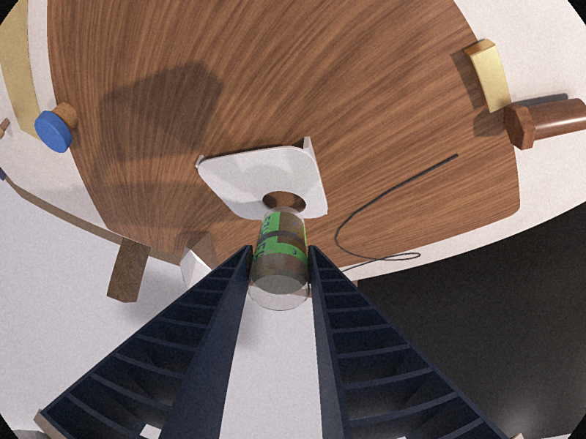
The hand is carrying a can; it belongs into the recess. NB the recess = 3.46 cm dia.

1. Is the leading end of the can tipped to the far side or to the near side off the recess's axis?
Far side
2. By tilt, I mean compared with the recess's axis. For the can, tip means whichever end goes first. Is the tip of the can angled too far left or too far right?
Too far left
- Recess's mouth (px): (284, 203)
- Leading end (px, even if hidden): (283, 224)
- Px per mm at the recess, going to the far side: 0.7
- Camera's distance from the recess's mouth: 17.1 cm
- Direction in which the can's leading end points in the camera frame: [0.00, -0.50, 0.87]
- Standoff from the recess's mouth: 18.1 mm
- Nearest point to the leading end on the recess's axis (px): (280, 224)
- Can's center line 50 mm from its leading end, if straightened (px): (273, 291)
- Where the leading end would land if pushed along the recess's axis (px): (286, 203)
